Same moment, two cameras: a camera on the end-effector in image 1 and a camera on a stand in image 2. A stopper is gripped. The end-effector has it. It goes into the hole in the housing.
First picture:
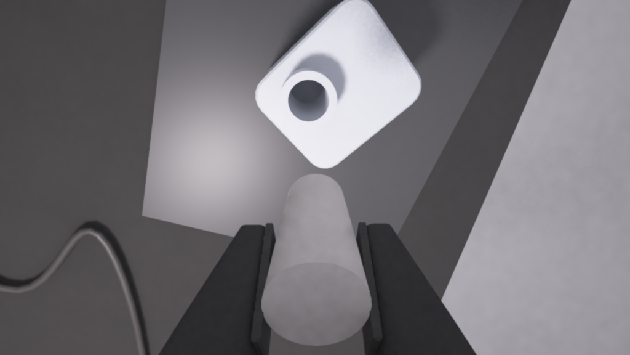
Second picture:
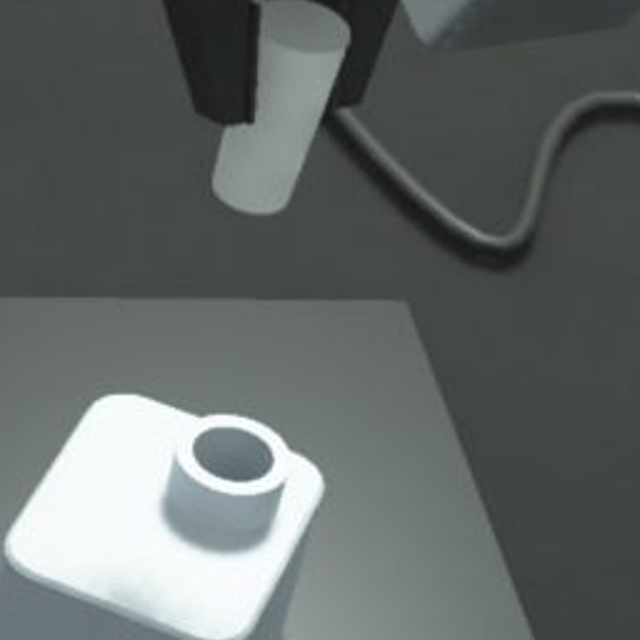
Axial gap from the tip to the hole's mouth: 66.0 mm
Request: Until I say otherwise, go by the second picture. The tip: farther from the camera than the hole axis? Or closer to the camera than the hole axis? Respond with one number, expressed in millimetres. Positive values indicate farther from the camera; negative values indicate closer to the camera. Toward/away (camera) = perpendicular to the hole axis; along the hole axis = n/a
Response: 13.4
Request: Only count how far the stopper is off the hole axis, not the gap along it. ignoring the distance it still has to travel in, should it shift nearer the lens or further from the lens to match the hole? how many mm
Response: nearer the lens, 13.4 mm
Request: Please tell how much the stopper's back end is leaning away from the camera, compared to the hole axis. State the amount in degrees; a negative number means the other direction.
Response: 0
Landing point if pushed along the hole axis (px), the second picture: (198, 408)
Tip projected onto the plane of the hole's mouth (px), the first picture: (308, 135)
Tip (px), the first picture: (315, 199)
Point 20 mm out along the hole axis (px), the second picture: (249, 391)
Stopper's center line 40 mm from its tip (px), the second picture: (298, 40)
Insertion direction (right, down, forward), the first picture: [-0.06, -0.44, 0.89]
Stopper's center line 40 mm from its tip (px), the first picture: (316, 292)
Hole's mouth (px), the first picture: (308, 101)
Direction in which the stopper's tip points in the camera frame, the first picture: [-0.01, -0.41, 0.91]
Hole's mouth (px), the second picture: (233, 454)
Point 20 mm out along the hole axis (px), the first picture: (310, 110)
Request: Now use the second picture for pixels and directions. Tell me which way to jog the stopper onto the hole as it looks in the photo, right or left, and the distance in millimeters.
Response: Right, 10.4 millimeters
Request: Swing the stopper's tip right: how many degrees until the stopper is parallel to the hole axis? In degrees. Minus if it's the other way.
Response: 4
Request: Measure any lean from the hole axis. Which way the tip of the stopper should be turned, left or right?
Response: It should be turned to the right.
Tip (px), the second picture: (250, 189)
